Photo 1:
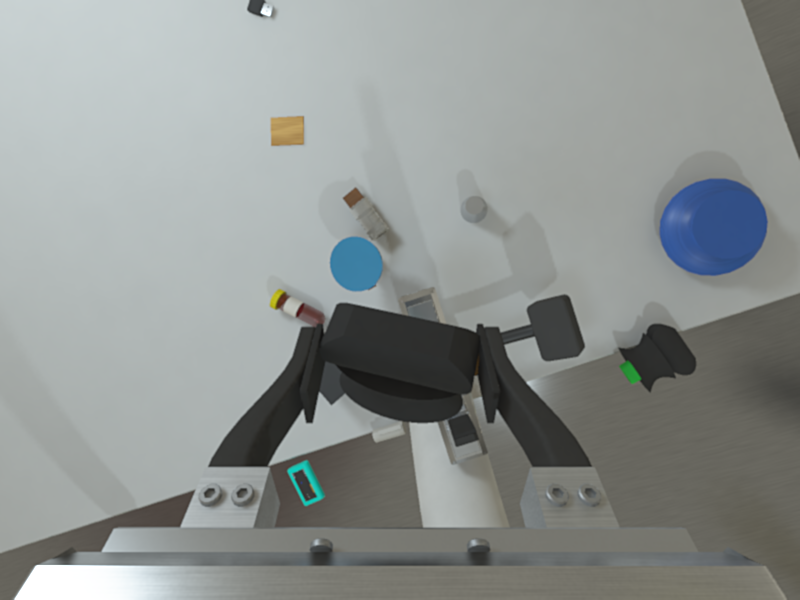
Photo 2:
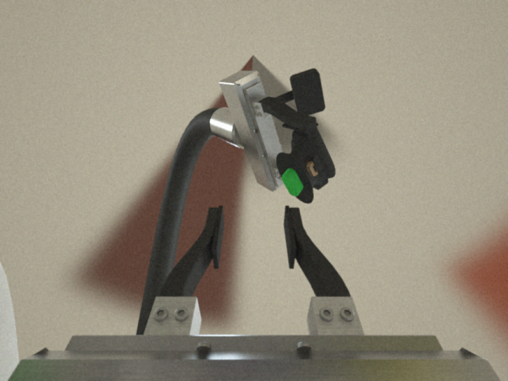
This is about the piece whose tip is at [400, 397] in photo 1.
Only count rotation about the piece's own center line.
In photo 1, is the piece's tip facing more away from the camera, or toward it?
Away
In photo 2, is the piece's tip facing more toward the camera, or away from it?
Toward
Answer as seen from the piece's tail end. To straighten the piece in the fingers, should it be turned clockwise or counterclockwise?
Counterclockwise
